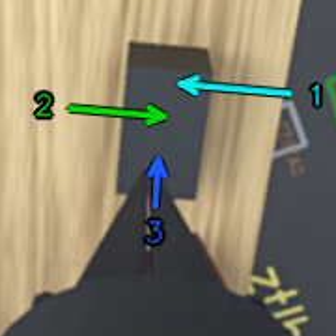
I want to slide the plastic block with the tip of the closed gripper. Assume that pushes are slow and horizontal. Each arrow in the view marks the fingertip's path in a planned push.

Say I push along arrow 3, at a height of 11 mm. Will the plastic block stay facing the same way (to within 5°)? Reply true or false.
true
